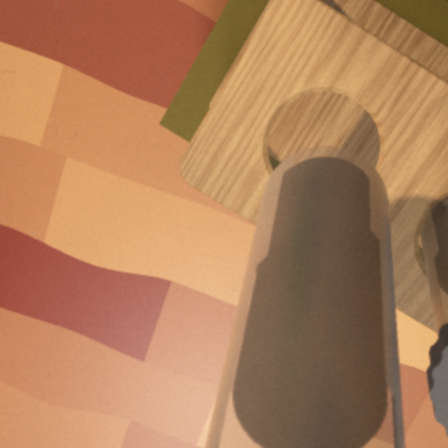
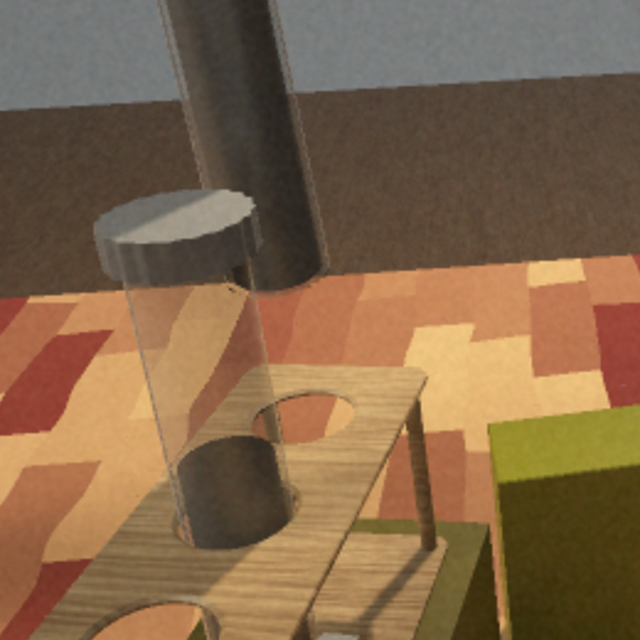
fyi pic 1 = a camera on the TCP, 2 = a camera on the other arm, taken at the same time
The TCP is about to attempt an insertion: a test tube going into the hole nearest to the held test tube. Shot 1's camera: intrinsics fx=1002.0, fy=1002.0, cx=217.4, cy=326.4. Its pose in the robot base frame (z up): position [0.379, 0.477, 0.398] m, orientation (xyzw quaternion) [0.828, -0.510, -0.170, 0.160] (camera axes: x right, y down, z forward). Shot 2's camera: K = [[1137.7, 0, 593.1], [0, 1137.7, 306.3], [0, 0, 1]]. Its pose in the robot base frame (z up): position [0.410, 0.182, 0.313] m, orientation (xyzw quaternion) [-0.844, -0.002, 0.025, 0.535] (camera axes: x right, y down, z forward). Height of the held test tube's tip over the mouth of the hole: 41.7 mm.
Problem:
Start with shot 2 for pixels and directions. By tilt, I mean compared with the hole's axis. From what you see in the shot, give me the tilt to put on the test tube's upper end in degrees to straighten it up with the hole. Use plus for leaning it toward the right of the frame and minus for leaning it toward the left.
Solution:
3°
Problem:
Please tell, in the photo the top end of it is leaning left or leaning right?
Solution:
left
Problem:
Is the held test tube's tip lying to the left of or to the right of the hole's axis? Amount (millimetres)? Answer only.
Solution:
Right, 0.1 mm
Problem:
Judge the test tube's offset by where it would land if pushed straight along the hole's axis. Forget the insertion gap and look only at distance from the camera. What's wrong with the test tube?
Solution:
Too close to the camera.
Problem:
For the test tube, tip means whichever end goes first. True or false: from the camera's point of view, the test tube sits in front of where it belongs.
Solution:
True
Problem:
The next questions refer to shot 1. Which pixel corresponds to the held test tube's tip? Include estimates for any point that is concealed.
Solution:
(324, 204)
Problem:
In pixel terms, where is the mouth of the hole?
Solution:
(323, 148)
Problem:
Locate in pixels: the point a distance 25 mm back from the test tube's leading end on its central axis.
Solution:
(321, 254)
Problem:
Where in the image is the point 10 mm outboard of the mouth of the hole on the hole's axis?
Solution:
(322, 160)
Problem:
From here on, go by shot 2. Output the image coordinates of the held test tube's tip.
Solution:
(279, 278)
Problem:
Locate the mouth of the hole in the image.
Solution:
(303, 414)
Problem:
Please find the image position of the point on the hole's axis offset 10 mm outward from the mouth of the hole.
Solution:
(297, 382)
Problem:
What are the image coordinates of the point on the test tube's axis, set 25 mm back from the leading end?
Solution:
(259, 187)
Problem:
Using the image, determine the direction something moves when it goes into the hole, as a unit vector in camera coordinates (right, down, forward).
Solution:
[0.04, 0.90, 0.43]
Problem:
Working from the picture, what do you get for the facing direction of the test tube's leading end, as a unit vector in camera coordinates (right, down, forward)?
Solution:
[0.08, 0.90, 0.44]
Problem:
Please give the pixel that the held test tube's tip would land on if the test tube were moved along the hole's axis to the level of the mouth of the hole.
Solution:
(303, 417)
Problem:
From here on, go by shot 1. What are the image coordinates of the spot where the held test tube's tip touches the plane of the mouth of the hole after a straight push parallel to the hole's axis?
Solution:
(328, 149)
